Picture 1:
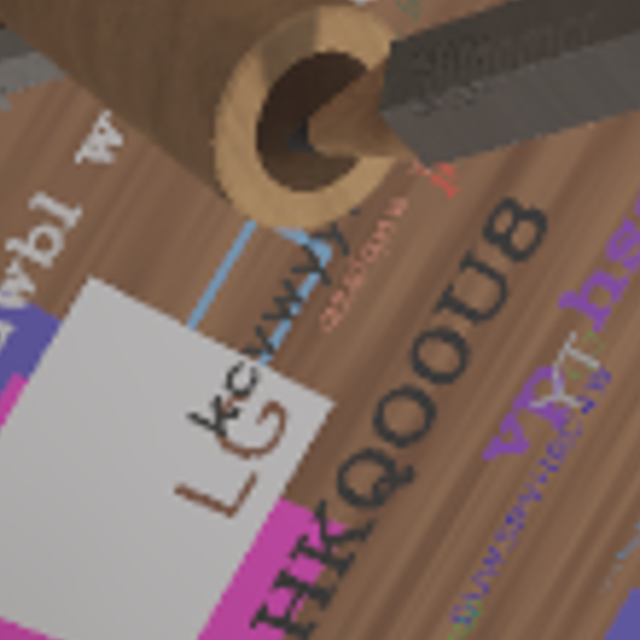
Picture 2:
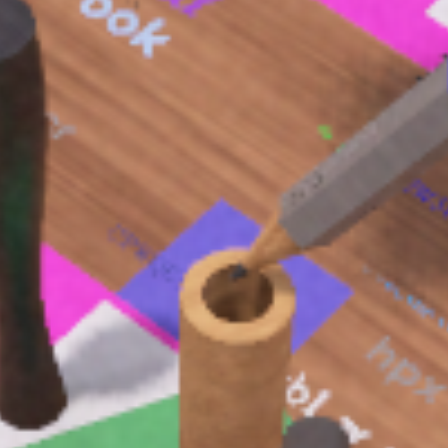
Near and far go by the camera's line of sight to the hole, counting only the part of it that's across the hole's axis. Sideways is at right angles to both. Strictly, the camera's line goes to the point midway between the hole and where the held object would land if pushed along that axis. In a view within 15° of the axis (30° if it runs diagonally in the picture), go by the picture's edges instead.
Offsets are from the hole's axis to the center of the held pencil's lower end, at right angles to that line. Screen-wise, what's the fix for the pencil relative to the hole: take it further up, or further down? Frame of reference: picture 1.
Take it further up on the screen.

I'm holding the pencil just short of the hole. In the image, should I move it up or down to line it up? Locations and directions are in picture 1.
up

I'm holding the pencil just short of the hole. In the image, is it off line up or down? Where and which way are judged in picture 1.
down

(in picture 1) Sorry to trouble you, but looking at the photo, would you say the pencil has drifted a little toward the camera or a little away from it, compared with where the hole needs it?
toward

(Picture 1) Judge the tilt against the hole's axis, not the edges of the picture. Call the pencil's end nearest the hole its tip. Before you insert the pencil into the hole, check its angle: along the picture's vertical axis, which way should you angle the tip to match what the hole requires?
Up

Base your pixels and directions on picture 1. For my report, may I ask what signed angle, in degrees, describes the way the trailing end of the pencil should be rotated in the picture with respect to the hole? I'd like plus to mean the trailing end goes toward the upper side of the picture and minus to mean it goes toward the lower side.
-26°

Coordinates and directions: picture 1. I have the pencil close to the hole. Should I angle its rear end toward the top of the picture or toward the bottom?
Bottom
